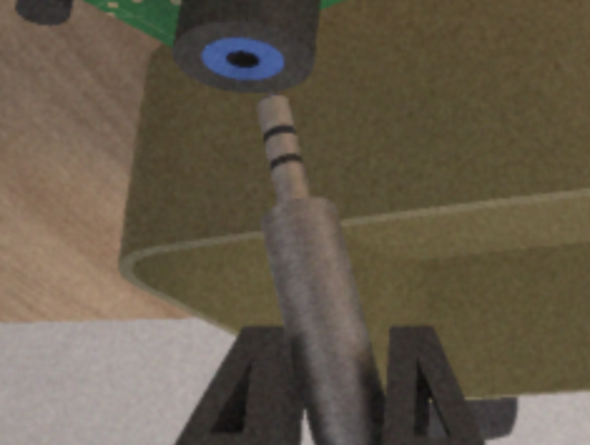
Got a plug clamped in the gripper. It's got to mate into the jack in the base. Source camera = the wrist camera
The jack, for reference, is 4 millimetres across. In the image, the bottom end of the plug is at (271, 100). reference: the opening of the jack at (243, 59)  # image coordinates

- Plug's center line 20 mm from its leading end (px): (310, 268)
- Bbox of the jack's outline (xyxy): [225, 50, 260, 68]
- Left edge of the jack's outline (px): (225, 57)
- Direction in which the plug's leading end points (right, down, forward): [-0.29, -0.93, 0.24]
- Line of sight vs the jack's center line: 61°
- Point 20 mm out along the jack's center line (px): (223, 226)
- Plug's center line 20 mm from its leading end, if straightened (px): (254, 275)
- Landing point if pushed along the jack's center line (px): (277, 53)

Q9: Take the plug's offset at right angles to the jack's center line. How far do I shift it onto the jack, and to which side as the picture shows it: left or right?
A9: 3.7 mm to the left

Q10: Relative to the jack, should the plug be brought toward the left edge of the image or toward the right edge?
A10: It should be brought toward the left edge.

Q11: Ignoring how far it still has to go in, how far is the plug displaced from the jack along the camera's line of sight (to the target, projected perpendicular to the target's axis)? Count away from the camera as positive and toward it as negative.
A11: -2.0 mm

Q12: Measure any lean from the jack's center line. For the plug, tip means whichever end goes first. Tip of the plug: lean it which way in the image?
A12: Right
